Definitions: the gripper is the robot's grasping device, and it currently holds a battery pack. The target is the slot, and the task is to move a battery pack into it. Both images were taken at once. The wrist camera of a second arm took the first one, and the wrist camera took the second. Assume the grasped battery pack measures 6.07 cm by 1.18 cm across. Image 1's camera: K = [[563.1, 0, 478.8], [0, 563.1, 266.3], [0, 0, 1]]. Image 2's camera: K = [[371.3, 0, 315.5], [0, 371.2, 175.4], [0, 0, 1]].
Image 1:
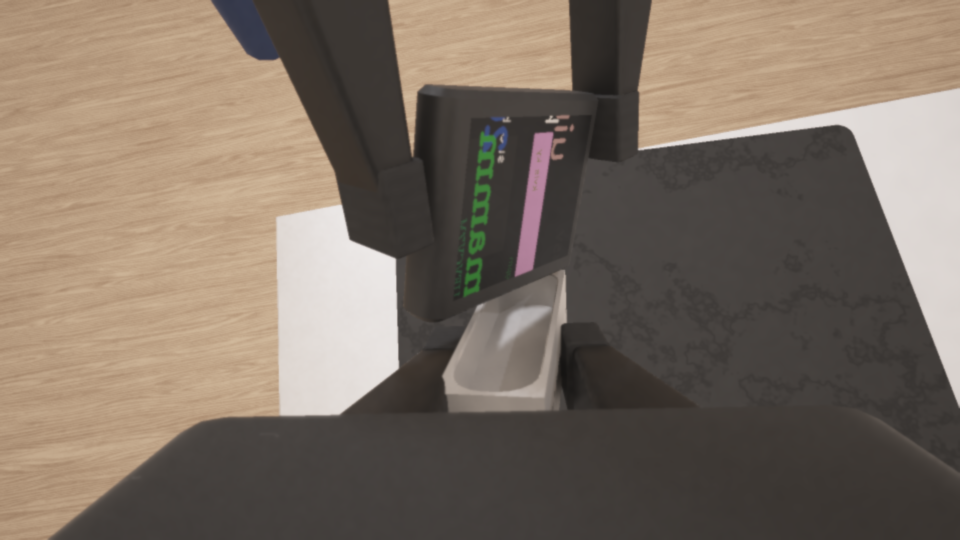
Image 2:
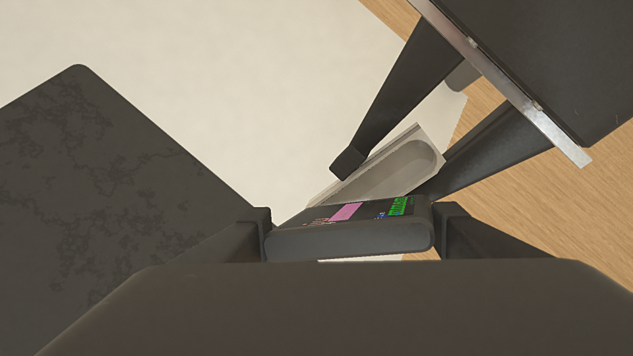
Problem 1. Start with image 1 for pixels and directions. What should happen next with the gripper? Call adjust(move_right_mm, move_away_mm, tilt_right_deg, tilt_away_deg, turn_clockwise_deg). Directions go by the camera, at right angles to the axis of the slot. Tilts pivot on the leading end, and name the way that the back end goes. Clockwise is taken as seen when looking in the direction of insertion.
adjust(3.8, -8.9, -11, 2, -27)
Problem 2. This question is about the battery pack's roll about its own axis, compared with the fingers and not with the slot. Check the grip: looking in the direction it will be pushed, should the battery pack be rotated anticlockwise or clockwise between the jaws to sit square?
It should be rotated clockwise between the jaws.
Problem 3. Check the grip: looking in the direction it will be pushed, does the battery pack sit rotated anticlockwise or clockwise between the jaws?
It sits rotated anticlockwise between the jaws.
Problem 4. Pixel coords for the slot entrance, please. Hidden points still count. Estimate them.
[513, 318]
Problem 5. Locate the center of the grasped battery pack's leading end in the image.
[496, 286]
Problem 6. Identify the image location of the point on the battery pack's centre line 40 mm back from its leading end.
[516, 127]
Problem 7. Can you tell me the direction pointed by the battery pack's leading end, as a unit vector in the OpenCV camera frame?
[-0.11, 0.93, 0.35]
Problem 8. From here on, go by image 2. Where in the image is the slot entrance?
[371, 191]
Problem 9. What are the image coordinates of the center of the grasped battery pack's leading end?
[364, 213]
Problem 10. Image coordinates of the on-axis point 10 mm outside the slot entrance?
[370, 197]
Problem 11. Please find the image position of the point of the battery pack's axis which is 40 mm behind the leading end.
[346, 236]
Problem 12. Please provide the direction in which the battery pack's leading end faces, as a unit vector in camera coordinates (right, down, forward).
[0.28, -0.11, 0.95]
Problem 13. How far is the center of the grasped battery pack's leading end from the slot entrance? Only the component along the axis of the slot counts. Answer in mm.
5.2 mm
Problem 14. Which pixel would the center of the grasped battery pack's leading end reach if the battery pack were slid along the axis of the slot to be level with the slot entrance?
[364, 209]
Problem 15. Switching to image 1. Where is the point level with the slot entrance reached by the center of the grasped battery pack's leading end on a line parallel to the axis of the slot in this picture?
[497, 305]
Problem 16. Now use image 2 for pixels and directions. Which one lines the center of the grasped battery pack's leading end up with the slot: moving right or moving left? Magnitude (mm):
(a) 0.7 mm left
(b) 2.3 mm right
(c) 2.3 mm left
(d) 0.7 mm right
b
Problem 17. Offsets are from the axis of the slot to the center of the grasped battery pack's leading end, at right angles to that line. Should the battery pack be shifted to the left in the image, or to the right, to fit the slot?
It should be shifted to the right.
